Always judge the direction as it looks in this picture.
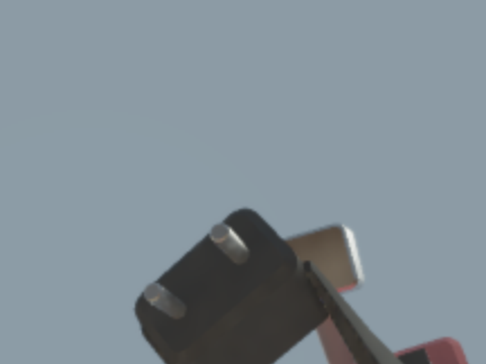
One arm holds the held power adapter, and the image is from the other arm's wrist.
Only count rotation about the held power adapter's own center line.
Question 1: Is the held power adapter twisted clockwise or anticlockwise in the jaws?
Anticlockwise
